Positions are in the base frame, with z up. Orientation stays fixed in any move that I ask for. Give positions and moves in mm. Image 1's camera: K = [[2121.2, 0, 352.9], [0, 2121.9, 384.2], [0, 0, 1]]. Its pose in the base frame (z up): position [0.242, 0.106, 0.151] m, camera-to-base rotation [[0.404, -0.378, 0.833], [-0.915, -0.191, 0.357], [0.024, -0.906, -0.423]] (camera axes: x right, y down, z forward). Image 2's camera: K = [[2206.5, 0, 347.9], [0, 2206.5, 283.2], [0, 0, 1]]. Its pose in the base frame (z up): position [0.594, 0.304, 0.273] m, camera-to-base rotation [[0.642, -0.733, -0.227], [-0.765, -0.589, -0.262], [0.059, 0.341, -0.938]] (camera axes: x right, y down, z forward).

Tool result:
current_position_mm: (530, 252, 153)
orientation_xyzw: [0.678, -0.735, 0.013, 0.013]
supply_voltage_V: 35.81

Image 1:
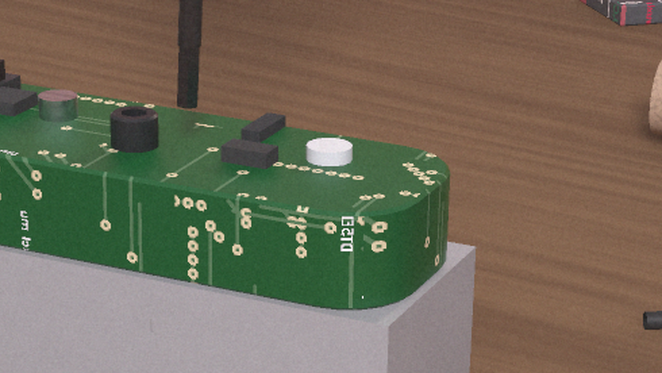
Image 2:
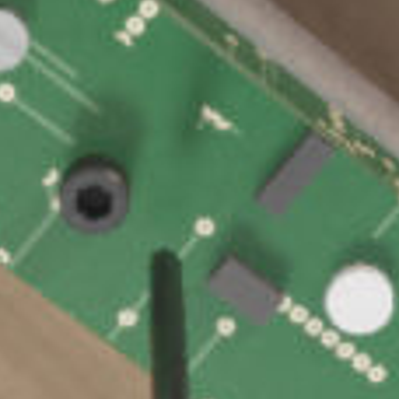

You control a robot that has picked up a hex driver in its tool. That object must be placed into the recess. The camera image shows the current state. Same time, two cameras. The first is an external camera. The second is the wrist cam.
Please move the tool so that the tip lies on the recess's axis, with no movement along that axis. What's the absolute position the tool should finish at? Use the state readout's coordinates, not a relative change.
(530, 262, 153)
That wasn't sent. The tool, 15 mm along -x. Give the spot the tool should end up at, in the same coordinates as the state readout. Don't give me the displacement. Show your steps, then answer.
Now at (530, 252, 153)
Move by (-15, 0, 0)
x: 530 - 15 = 515
y: 252 + 0 = 252
z: 153 + 0 = 153
Final answer: (515, 252, 153)
